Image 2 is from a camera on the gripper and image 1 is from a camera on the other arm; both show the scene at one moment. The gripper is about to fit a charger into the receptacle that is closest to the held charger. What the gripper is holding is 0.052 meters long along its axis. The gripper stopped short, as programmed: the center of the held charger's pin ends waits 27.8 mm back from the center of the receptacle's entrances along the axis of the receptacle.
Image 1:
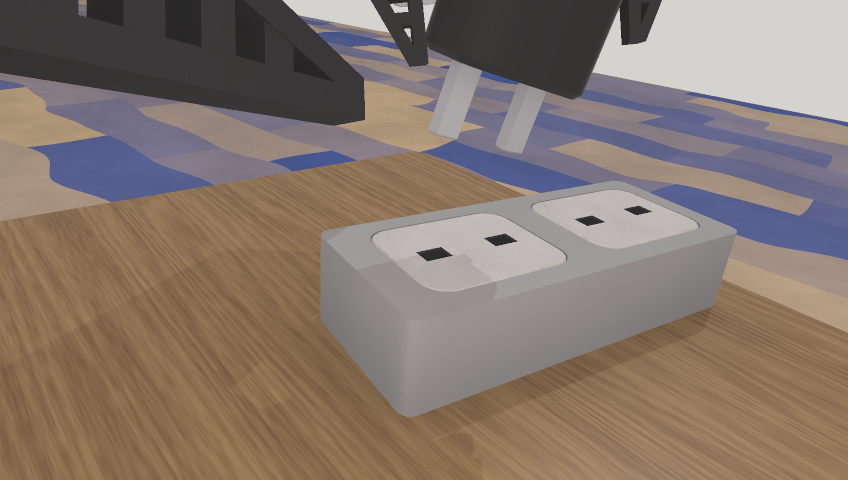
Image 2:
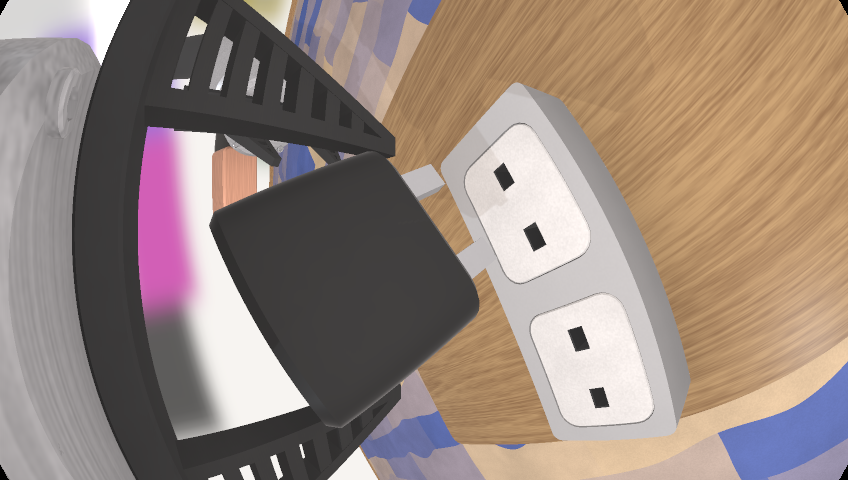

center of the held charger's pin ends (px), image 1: (476, 143)
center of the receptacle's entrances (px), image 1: (468, 246)
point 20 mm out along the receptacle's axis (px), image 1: (477, 175)
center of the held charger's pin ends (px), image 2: (460, 212)
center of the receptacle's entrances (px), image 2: (519, 206)
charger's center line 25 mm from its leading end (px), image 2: (381, 258)
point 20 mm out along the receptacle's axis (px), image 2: (476, 212)
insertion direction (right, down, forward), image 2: [0.80, -0.17, 0.58]
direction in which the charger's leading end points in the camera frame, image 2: [0.70, -0.42, 0.57]
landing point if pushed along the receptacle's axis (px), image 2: (524, 203)
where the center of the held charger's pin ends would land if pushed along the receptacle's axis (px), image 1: (464, 243)

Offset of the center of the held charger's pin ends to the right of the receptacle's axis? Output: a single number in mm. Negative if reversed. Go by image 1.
-1.2

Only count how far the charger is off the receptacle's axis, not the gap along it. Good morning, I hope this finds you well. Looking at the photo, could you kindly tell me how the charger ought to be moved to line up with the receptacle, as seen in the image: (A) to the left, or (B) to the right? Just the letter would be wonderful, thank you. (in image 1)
B

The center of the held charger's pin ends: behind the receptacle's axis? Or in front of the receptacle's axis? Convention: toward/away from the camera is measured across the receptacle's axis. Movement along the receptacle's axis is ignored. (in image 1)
behind

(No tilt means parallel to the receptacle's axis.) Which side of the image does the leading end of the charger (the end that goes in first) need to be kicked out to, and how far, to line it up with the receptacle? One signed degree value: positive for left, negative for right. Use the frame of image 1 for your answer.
-14°

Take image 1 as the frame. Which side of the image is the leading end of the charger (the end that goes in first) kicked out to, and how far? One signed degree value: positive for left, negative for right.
14°

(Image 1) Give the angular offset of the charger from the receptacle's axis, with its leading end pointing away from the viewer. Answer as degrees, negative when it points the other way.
-7

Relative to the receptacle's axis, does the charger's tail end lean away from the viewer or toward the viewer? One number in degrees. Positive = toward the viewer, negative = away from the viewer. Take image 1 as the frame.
-7

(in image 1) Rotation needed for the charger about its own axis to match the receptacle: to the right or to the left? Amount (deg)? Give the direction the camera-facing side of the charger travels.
1 deg right

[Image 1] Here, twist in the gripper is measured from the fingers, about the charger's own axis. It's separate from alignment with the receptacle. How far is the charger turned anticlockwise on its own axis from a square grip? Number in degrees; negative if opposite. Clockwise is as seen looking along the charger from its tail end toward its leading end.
25
